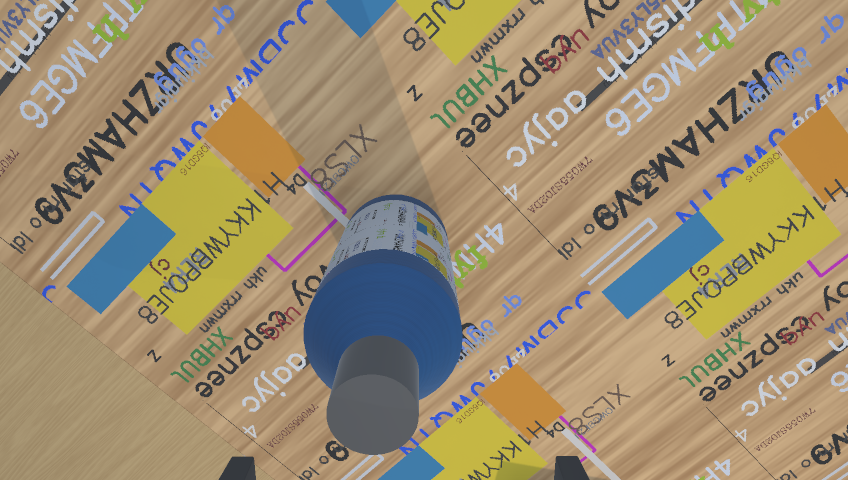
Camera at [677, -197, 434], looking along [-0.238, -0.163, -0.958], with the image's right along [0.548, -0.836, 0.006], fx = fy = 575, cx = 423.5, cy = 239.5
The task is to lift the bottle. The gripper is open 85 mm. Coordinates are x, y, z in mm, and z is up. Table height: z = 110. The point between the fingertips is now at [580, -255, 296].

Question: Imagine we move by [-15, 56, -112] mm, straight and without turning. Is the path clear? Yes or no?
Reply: No

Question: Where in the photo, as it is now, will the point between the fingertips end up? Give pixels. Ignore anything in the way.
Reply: [291, 279]

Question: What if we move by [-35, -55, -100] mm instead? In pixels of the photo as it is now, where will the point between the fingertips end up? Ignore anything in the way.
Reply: [467, 438]
